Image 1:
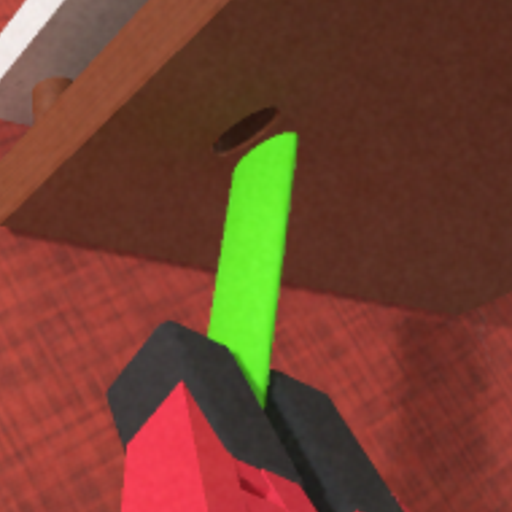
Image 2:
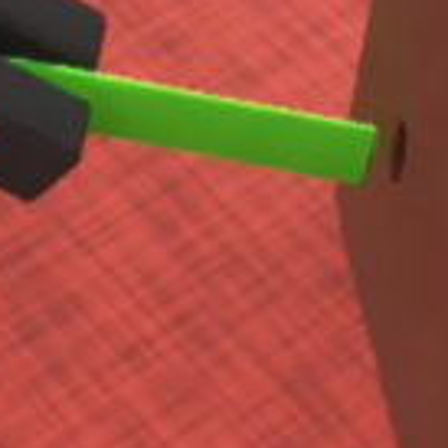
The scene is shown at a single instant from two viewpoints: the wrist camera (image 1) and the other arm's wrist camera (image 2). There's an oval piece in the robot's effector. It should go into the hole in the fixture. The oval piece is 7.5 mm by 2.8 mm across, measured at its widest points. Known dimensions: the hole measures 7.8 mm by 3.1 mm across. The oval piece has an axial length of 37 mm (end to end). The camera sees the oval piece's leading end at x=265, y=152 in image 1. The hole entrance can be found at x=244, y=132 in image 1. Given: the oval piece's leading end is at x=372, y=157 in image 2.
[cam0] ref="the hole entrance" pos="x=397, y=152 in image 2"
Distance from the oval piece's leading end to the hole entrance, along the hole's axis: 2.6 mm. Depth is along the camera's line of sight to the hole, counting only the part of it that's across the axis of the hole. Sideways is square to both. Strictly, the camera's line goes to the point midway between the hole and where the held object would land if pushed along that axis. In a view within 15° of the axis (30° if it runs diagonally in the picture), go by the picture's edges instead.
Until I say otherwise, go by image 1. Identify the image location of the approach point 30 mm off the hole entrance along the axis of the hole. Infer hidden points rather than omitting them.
x=289, y=435

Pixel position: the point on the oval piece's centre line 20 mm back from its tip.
x=240, y=326

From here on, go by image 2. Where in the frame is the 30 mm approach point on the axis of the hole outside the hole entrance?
x=51, y=184

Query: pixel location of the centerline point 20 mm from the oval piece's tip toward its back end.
x=142, y=113

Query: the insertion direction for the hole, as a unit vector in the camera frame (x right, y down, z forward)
[0.99, -0.09, 0.10]

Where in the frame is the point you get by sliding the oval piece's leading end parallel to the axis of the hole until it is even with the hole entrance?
x=402, y=154

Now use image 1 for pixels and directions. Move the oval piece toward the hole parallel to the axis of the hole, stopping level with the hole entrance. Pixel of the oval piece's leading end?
x=261, y=129

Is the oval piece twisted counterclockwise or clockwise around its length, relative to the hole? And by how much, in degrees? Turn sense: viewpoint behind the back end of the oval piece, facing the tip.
Clockwise, 2°

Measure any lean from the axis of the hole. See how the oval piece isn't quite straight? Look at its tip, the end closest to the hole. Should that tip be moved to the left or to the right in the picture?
Left

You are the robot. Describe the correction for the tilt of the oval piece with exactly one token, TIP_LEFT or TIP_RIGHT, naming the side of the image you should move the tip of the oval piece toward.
TIP_LEFT

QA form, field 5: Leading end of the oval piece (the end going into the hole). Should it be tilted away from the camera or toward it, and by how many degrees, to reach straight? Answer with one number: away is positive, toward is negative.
-15°

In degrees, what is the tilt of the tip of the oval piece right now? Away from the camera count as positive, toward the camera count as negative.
+15°

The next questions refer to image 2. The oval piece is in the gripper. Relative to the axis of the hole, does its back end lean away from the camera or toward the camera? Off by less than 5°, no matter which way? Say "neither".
Away
